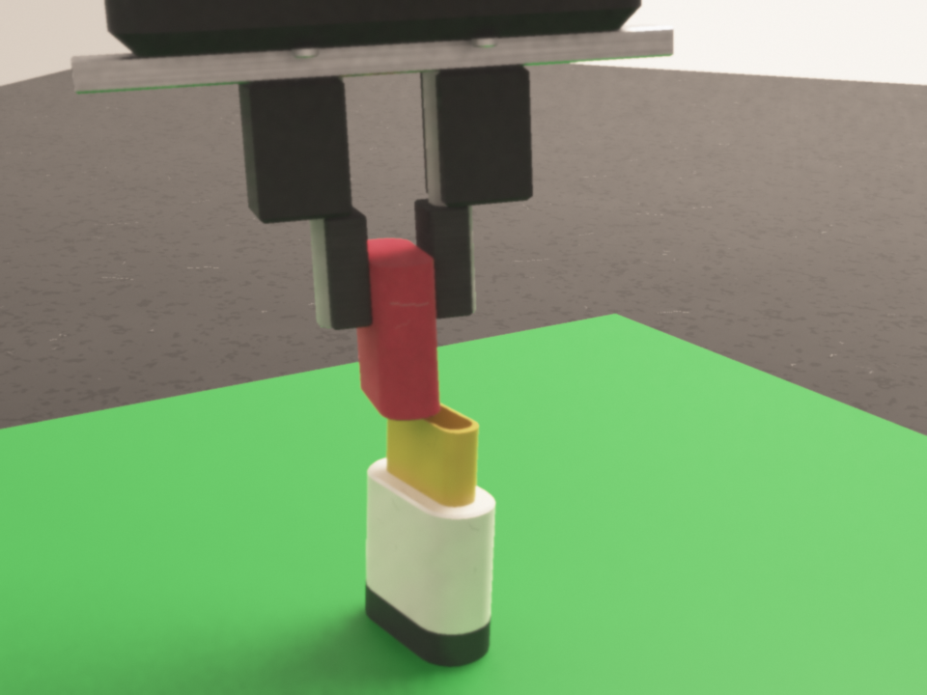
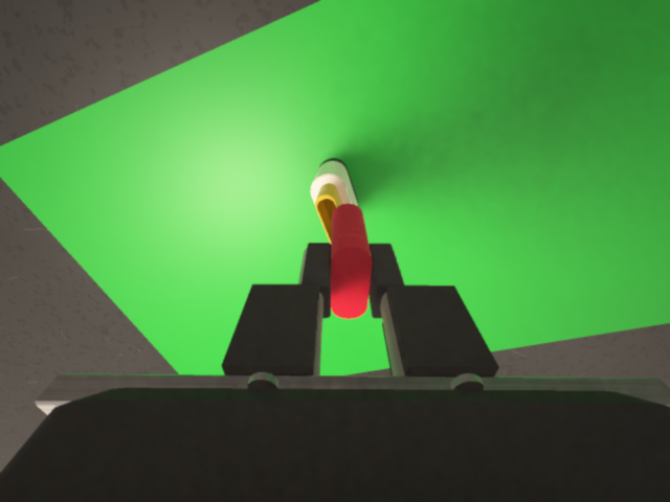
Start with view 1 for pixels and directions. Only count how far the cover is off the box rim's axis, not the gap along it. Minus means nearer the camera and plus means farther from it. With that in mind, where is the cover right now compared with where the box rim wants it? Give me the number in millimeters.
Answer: +3 mm
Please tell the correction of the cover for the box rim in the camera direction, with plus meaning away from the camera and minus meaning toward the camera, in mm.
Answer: -3 mm
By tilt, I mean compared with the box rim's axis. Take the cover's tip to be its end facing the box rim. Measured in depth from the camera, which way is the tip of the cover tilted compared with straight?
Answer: Toward the camera
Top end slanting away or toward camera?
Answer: away
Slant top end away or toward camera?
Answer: toward
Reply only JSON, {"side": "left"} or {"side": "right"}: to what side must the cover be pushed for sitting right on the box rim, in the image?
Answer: {"side": "right"}
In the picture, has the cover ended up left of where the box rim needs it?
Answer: Yes
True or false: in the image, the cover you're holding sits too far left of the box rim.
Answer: True
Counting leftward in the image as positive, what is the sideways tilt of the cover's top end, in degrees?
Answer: 4°
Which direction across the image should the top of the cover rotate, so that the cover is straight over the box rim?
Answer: Right
